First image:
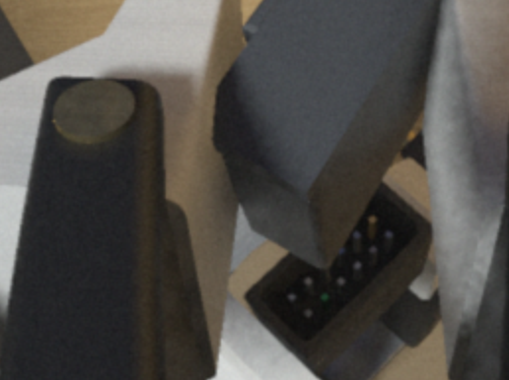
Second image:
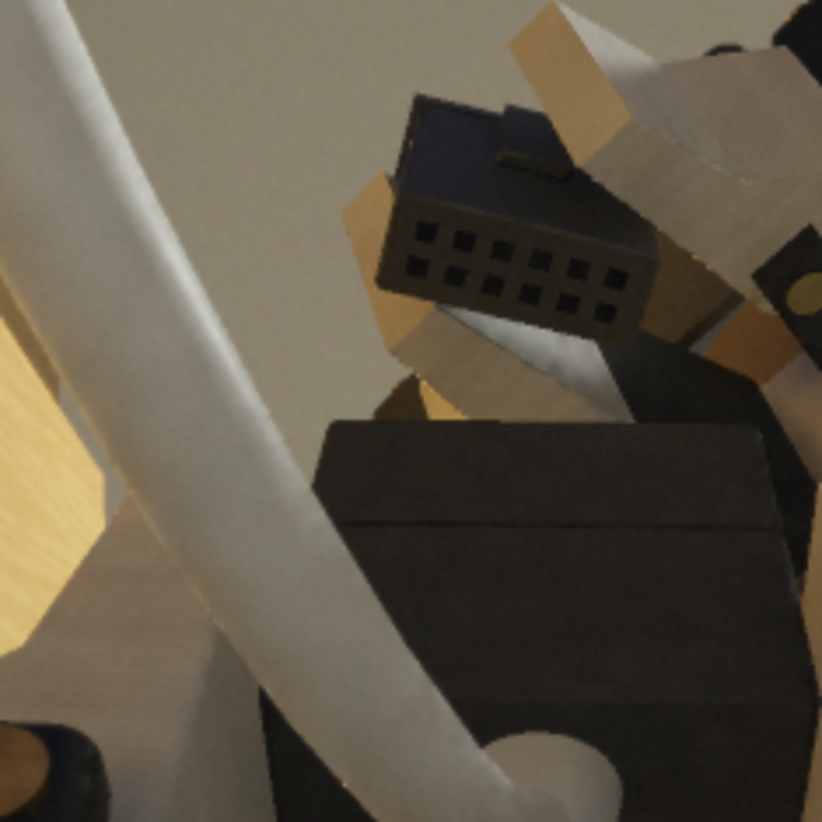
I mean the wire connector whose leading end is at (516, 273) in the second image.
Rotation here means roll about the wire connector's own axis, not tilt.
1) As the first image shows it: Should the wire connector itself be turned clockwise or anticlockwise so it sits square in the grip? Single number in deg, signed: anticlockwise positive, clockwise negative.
+29

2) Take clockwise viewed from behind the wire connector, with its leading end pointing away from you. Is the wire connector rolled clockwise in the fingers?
Yes

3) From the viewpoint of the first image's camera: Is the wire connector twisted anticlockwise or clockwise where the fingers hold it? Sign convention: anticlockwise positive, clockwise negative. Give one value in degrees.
-29

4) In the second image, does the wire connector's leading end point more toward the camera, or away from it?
Toward
